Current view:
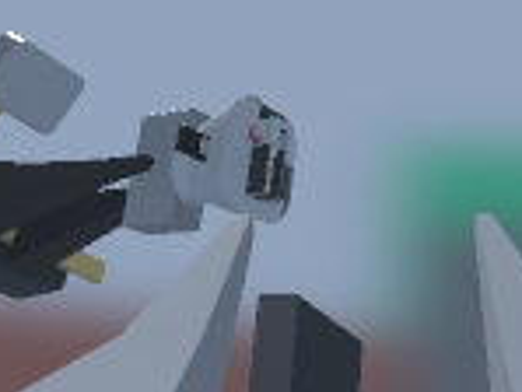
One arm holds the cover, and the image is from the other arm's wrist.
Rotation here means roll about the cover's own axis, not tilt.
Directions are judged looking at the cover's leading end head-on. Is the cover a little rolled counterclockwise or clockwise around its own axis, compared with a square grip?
Counterclockwise
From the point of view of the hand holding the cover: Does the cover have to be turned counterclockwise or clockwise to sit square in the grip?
Counterclockwise
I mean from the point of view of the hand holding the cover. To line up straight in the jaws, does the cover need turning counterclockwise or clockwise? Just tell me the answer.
Counterclockwise
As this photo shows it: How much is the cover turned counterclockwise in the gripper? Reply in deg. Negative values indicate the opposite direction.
10
